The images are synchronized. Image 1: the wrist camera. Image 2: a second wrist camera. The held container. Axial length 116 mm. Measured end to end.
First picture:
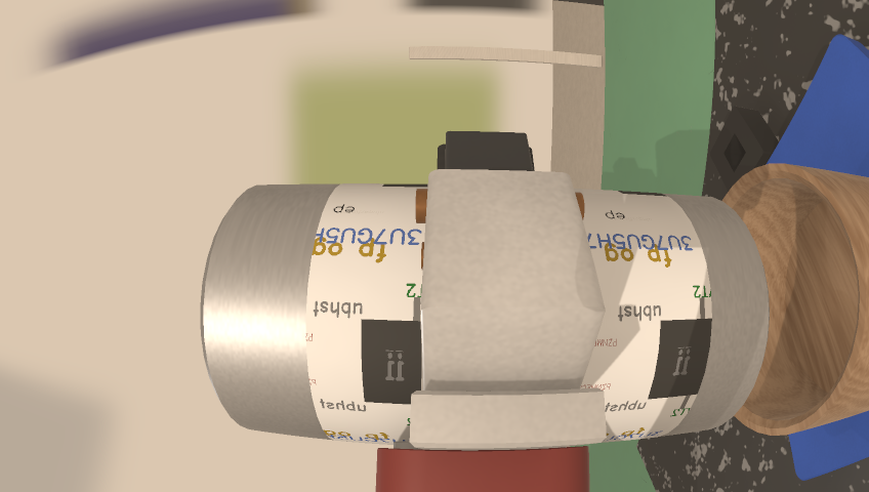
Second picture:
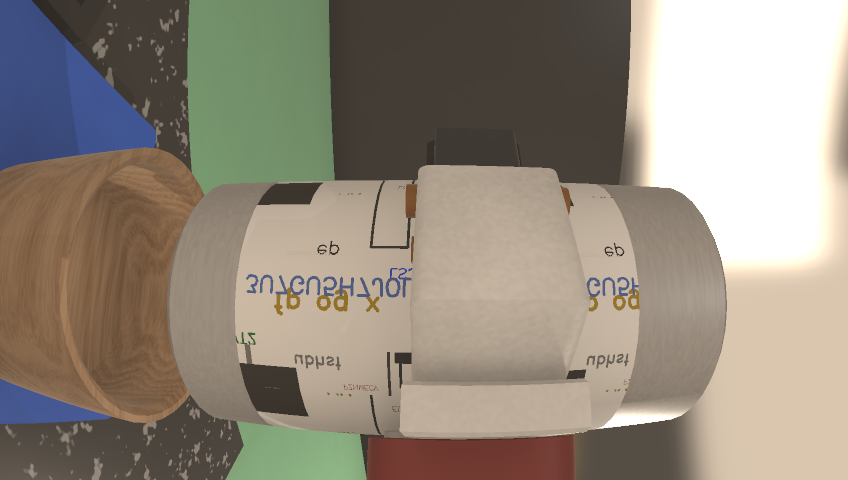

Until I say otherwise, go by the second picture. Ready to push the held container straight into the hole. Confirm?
Yes. It's lined up and straight, so slide it straight in.
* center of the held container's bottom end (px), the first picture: (701, 313)
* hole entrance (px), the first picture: (765, 300)
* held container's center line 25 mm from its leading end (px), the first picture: (619, 315)
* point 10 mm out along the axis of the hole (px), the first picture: (740, 301)
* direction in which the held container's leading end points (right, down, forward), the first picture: [1.00, 0.02, -0.03]
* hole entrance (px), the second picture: (158, 286)
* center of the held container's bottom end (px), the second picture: (228, 301)
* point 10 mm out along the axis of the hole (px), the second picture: (185, 288)
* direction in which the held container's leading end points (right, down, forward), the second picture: [-1.00, -0.01, 0.02]
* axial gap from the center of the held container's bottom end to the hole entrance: 25 mm
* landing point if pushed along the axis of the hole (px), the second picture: (156, 295)
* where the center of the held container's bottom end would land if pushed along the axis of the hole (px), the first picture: (767, 309)
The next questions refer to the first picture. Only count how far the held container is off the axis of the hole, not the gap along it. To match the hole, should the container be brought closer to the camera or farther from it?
Farther
